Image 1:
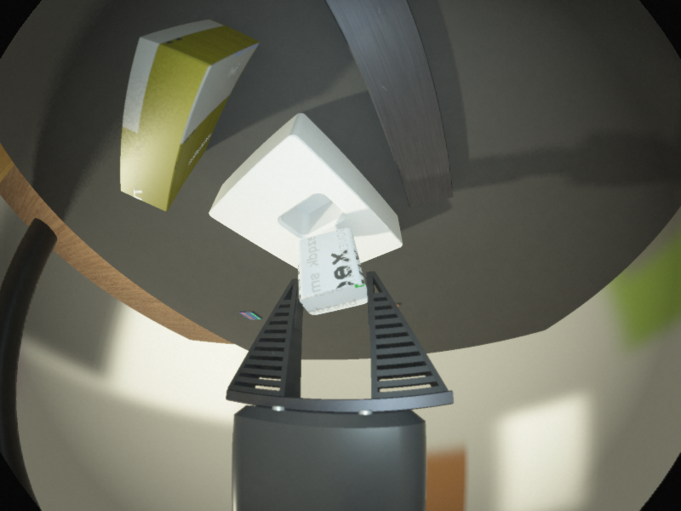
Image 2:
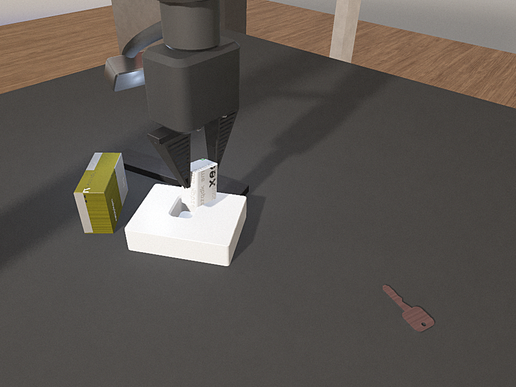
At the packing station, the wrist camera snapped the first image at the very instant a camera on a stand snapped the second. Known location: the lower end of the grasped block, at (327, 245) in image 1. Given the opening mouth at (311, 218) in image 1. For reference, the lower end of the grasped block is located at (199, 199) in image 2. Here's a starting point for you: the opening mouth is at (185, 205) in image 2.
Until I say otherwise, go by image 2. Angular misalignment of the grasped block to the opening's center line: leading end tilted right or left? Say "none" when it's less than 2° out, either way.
left
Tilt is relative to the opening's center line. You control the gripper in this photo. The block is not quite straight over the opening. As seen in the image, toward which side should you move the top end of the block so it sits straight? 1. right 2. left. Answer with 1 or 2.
2
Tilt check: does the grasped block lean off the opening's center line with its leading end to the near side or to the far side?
near side
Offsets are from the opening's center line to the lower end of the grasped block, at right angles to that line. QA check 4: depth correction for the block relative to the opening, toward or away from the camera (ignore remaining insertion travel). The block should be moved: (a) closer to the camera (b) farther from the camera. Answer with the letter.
b
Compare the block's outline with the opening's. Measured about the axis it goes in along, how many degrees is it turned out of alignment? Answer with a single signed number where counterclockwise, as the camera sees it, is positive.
-26 degrees
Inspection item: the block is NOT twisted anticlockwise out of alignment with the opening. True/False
True
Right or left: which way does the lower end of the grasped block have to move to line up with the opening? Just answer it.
left
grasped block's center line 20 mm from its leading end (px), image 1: (331, 272)
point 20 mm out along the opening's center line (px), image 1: (308, 245)
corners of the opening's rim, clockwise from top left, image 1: (277, 220), (320, 192), (346, 216), (303, 239)
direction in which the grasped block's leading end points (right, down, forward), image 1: [-0.14, -0.76, 0.64]
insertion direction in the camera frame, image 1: [0.01, -0.83, 0.56]
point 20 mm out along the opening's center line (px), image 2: (184, 190)
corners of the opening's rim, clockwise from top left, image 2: (180, 194), (201, 197), (190, 217), (168, 214)
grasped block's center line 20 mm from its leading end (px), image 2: (199, 181)
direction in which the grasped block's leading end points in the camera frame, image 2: [-0.08, 0.90, 0.44]
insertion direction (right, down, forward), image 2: [-0.03, 0.81, 0.59]
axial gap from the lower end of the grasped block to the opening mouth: 11.3 mm
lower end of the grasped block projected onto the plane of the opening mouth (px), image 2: (199, 208)
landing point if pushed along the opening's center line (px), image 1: (328, 231)
